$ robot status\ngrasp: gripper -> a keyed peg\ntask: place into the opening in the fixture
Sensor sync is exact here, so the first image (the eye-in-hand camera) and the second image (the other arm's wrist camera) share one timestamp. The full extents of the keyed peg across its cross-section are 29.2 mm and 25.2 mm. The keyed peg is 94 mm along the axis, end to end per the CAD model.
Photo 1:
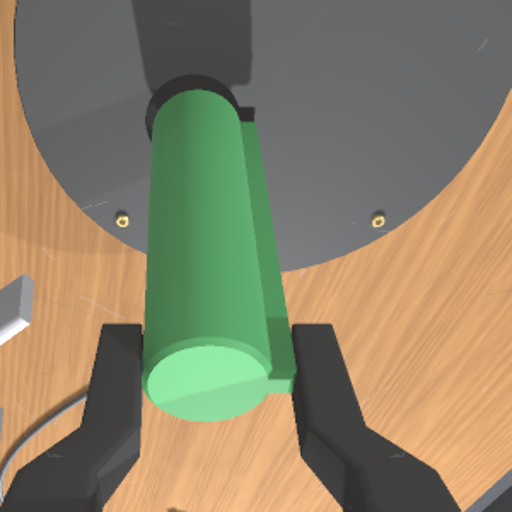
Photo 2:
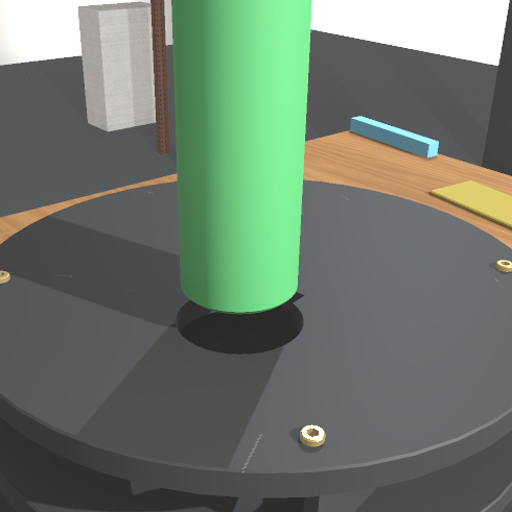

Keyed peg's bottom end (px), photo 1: [196, 130]
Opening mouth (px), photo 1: [192, 121]
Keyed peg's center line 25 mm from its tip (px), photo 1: [198, 180]
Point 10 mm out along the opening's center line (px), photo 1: [193, 139]
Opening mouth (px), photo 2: [239, 318]
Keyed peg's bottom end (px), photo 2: [239, 287]
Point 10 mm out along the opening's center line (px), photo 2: [240, 278]
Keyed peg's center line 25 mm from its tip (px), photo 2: [240, 177]
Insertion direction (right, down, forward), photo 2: [-0.03, 0.89, 0.46]
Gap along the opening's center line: 7 mm
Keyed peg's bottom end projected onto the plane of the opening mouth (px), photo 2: [238, 315]
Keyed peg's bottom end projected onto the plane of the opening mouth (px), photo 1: [195, 118]
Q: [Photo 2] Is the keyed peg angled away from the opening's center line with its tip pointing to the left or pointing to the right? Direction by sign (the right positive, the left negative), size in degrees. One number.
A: 0
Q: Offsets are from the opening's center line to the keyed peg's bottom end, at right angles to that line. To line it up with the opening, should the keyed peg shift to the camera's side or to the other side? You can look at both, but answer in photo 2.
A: the camera's side
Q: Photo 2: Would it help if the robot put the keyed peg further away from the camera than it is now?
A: No
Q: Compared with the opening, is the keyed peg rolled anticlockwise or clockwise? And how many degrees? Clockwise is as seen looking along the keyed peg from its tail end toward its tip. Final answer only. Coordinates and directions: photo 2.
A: 0°
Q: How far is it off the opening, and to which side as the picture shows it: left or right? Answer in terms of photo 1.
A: 1 mm to the right
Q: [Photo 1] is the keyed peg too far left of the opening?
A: no
